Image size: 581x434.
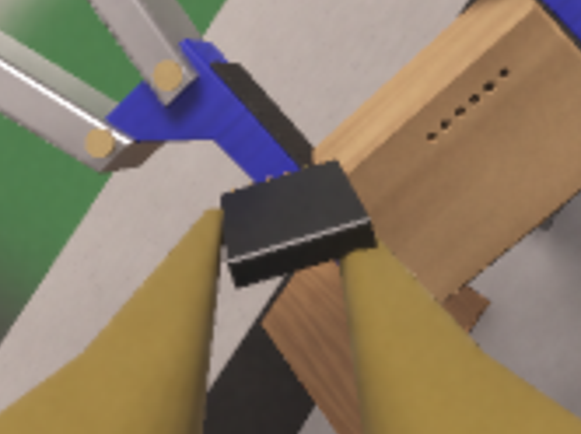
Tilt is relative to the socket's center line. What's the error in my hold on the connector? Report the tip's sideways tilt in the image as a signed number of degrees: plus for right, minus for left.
-5°

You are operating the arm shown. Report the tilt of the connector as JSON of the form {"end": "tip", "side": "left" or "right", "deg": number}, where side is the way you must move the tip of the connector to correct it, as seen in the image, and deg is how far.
{"end": "tip", "side": "right", "deg": 5}

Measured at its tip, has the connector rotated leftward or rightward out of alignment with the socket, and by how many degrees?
Leftward, 5°

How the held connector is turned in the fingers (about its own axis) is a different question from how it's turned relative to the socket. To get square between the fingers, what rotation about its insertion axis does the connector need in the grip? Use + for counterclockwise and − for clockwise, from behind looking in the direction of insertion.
-16°

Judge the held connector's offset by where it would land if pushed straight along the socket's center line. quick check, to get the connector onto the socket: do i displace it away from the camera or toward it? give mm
toward the camera, 1.5 mm

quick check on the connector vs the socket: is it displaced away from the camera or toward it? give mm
away from the camera, 1.5 mm

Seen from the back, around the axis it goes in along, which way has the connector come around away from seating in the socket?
Clockwise

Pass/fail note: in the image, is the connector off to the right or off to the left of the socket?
Off to the left

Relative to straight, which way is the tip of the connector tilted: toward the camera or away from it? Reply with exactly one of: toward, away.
away

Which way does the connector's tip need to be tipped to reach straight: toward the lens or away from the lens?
Toward the lens, by 2°.
